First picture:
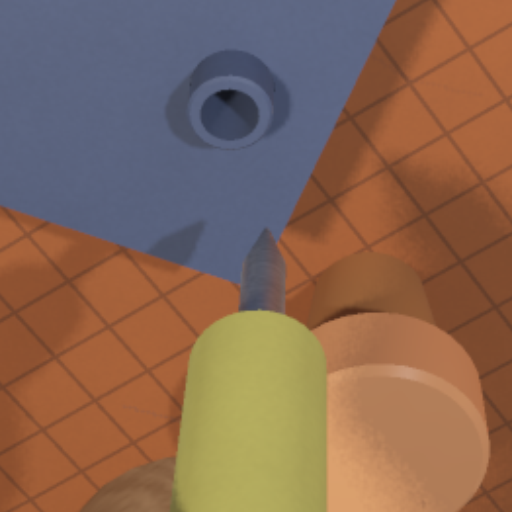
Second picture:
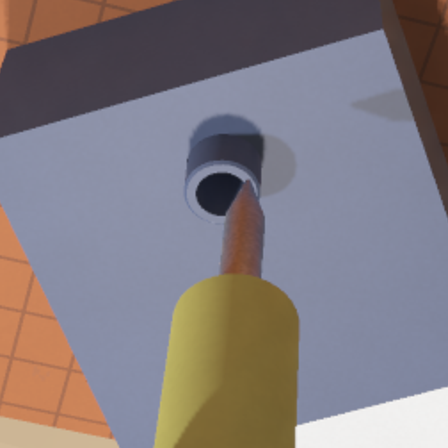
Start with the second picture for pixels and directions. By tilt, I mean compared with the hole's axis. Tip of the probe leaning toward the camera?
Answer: Yes
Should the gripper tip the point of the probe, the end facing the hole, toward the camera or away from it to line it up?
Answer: Away from it
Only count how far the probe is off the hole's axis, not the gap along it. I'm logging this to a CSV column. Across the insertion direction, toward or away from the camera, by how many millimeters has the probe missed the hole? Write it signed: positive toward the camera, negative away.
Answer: 9
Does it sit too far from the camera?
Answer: No.
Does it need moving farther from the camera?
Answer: Yes.
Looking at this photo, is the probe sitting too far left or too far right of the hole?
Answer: It's sitting too far right.
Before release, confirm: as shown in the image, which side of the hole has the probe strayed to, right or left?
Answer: Right
